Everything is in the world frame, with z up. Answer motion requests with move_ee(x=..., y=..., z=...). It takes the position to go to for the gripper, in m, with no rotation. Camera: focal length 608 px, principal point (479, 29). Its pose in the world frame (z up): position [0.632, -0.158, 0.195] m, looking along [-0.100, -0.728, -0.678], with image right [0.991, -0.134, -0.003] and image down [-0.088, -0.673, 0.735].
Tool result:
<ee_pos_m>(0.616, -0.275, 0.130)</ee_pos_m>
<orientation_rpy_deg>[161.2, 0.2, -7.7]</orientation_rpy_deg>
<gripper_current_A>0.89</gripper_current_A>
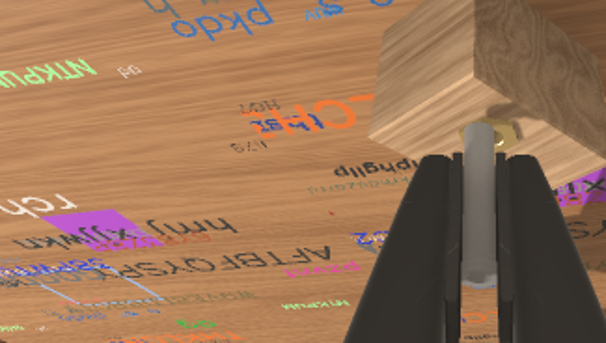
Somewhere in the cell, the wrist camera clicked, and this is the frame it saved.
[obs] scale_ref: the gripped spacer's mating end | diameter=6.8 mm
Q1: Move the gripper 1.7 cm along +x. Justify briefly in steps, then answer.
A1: Now at (0.616, -0.275, 0.130)
Move by (0.017, 0.000, 0.000)
x: 0.616 + 0.017 = 0.633
y: -0.275 + 0.000 = -0.275
z: 0.130 + 0.000 = 0.130
=> move_ee(x=0.633, y=-0.275, z=0.130)

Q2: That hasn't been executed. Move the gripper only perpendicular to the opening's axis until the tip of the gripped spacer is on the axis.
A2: move_ee(x=0.617, y=-0.284, z=0.130)
